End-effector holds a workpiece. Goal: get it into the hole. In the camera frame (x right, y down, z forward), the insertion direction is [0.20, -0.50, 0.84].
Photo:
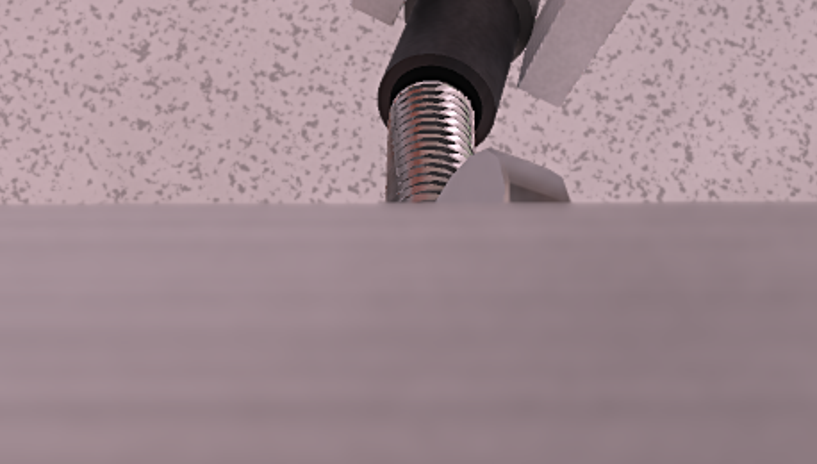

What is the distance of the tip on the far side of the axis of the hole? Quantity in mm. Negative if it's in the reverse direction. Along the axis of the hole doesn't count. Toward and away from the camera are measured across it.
-0.8

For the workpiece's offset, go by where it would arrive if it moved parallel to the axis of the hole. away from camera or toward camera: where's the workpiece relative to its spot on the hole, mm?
toward camera, 0.8 mm

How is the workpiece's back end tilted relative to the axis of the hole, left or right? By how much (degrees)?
Right, 11°
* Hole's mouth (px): [435, 106]
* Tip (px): [431, 114]
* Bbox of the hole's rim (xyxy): [389, 65, 482, 145]
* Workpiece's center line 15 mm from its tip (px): [431, 190]
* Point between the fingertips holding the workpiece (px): [442, 315]
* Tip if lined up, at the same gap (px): [430, 121]
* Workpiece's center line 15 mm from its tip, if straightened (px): [404, 188]
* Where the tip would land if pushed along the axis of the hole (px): [436, 100]
